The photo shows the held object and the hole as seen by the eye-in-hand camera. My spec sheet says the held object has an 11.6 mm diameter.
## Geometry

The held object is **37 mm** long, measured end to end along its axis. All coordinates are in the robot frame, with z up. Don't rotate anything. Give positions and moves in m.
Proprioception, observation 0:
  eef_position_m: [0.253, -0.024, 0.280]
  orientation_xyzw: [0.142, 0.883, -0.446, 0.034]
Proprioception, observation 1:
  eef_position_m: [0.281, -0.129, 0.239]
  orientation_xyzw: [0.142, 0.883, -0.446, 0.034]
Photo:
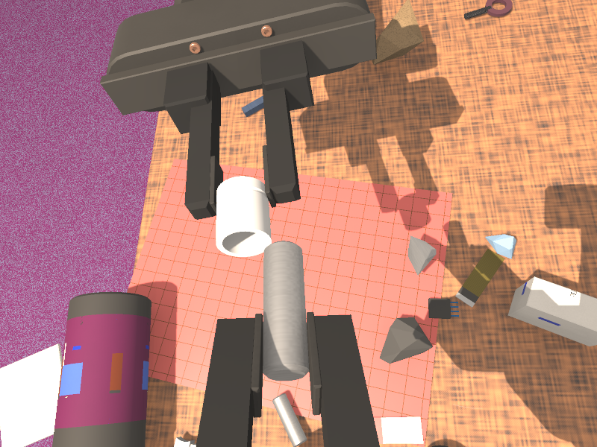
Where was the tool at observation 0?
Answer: [0.253, -0.024, 0.280]
